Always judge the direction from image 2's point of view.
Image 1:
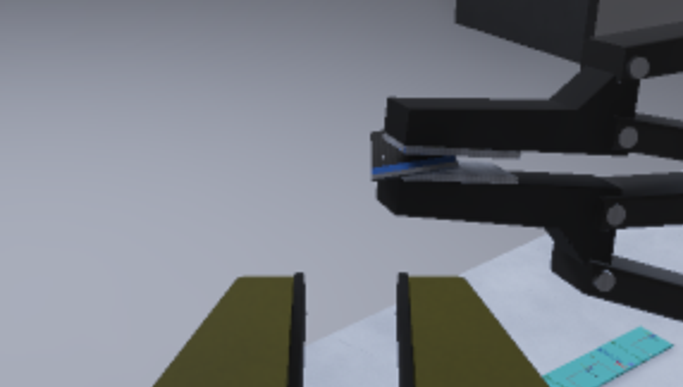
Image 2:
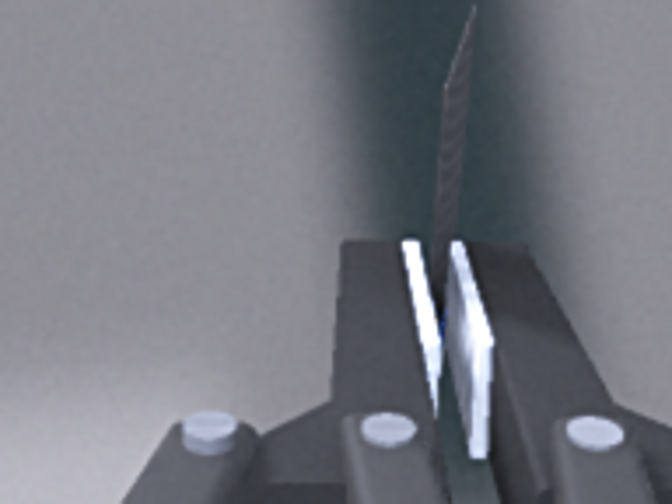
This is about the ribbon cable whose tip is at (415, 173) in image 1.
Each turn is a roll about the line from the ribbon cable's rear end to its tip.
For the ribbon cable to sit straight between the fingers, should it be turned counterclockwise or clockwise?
Counterclockwise
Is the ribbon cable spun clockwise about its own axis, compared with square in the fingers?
Yes
